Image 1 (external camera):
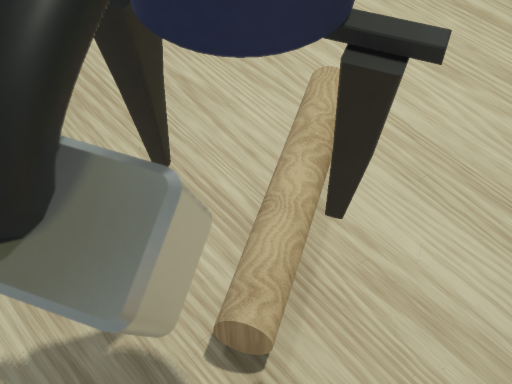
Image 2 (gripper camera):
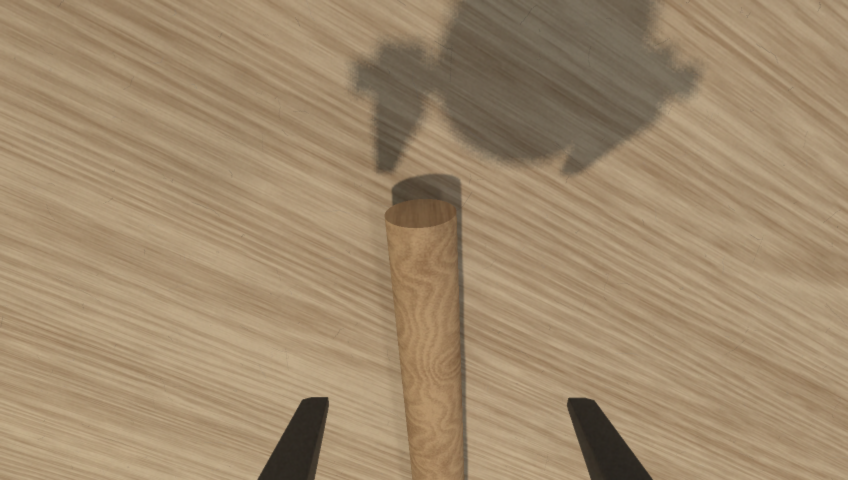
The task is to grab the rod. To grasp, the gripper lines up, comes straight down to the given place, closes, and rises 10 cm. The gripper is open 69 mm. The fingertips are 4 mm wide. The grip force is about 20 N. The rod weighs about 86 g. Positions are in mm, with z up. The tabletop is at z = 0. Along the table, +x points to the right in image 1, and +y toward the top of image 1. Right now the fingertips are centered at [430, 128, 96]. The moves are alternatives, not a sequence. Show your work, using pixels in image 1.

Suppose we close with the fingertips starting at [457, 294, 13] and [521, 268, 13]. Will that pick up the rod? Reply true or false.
Open fingertips: [287, 87] and [385, 112]
Their height above the table: 13 mm
Way in: clear.
The fingers overlap it by 18 mm from their tips.
Width at the pads: 29 mm
Once gripped, the pads press on it head-on.
Weight: about 86 g
Center of mass: [295, 189], 88 mm horizontally from the middle of where it's gripped
The pads can hold that.
Answer: true

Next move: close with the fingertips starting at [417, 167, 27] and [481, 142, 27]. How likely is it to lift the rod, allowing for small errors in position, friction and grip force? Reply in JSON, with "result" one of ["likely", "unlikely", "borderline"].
Open fingertips: [222, 219] and [346, 258]
Their height above the table: 27 mm
Way in: clear.
The fingers overlap it by 3 mm from their tips.
They meet a corner or a slope.
That's too steep for friction to hold.
Answer: {"result": "unlikely"}

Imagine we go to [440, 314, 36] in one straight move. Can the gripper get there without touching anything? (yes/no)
Path of the gripper's tip: [245, 188] to [263, 41]
Height above the table: 96 mm to 36 mm
Nothing is in the way.
Answer: yes
